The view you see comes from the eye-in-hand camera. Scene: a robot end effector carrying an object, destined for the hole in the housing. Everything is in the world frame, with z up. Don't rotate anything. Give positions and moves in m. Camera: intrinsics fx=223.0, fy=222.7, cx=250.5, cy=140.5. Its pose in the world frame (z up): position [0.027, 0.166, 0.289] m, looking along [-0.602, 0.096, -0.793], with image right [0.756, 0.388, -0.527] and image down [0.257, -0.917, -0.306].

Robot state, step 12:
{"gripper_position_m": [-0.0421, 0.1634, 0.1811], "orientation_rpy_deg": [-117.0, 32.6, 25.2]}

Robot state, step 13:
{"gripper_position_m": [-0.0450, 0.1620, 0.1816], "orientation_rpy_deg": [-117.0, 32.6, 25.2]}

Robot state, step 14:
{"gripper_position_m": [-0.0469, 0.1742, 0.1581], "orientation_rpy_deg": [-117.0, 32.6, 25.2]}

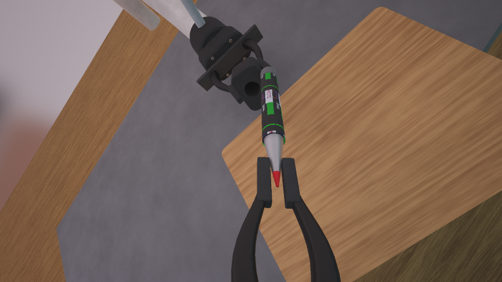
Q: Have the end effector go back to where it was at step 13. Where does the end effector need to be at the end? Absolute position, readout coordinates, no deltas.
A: [-0.0450, 0.1620, 0.1816]
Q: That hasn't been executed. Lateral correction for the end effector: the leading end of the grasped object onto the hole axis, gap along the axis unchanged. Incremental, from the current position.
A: [-0.0151, -0.0205, -0.0044]
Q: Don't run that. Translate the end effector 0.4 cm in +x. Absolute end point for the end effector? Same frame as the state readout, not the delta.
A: [-0.0429, 0.1742, 0.1581]
